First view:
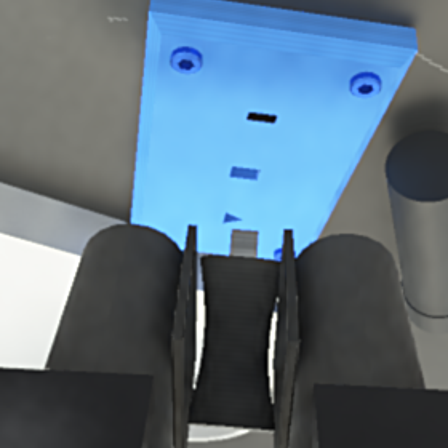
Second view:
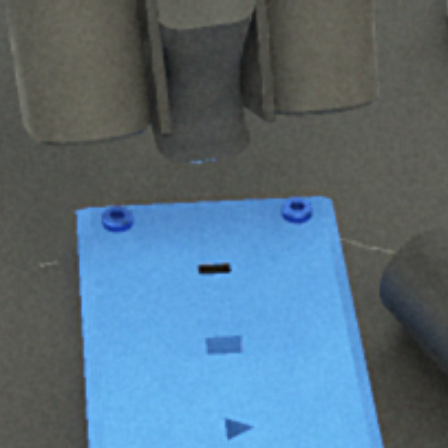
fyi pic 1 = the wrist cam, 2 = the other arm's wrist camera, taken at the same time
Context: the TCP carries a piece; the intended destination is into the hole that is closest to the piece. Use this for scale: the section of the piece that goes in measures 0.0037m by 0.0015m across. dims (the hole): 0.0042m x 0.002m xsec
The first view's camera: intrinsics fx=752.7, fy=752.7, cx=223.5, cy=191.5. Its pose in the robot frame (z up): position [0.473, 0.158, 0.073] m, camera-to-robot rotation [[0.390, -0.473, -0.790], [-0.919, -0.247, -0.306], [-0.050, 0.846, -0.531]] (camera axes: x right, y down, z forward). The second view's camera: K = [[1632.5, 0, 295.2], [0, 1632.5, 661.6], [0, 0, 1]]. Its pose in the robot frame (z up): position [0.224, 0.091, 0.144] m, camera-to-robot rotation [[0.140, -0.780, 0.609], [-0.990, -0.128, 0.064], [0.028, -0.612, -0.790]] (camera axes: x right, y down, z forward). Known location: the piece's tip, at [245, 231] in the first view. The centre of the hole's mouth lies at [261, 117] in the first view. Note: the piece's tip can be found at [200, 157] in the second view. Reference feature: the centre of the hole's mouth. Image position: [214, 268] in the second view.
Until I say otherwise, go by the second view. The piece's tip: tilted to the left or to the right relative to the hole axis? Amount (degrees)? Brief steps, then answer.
Tip at [200, 157]
20 mm back along its center line: [200, 31]
If it were straight, that would be at [197, 4]
The difference has a component of 2.9 px to the right
At about 8.98 px/mm, that's 2.9 / 8.98 = 0.3 mm
Its back end leans asin(0.3 / 20) = 1° that way, so its tip points to the left
Final answer: left, 1°

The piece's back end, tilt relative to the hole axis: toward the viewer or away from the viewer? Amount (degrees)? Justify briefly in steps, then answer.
If it were straight, the piece would be seen about 55° from end-on
It's seen about 41° from end-on
Its back end leans 55 - 41 = 14° toward the viewer, so its tip points away from the viewer
Final answer: toward, 14°

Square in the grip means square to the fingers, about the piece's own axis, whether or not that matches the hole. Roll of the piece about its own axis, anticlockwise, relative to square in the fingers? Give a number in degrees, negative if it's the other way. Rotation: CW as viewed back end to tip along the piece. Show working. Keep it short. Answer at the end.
Across its tip, its midline runs from [185, 159] to [215, 154]
Square in the fingers, that would run from [185, 159] to [215, 154]
So it's rolled about 0°
Final answer: 0

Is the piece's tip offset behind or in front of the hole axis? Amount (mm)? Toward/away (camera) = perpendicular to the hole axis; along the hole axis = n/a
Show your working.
The second view: tip at [200, 157], hole at [214, 268]
The first view: tip at [245, 231], hole at [261, 117]
Let g be the gap along the axis, d the offset away from the second view's camera, and s the offset to the right in the second view
s ≈ -1.5 mm
In the second view it looks 13.3 mm out along the axis: 0.78 g + 0.63 d = 13.3
In the first view it looks 15.2 mm out along the axis: 0.79 g - 0.6 d + 0.15 s = 15.2
Solving: g = 18.3 mm, d = -1.6 mm
Final answer: in front, 1.6 mm

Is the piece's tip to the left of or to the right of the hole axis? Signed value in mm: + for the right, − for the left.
-1.5

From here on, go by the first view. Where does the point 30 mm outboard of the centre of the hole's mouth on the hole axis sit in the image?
[256, 309]

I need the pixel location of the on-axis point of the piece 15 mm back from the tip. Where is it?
[236, 343]

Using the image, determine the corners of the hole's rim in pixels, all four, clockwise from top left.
[248, 111], [277, 115], [274, 123], [246, 120]

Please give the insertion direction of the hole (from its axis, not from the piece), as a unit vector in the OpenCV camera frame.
[0.05, -0.85, 0.53]

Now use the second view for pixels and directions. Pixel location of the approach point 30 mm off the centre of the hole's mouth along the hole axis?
[211, 62]

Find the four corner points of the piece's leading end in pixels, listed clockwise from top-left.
[184, 154], [214, 149], [216, 159], [187, 164]

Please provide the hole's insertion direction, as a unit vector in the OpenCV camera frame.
[-0.03, 0.61, 0.79]

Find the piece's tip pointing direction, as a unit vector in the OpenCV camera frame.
[-0.05, 0.41, 0.91]

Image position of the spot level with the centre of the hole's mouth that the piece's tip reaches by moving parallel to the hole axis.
[203, 276]

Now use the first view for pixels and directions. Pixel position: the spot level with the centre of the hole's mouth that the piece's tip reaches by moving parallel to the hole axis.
[249, 122]

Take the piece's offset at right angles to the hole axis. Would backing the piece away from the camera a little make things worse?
Yes

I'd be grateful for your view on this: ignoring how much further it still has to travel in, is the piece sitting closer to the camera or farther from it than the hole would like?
farther
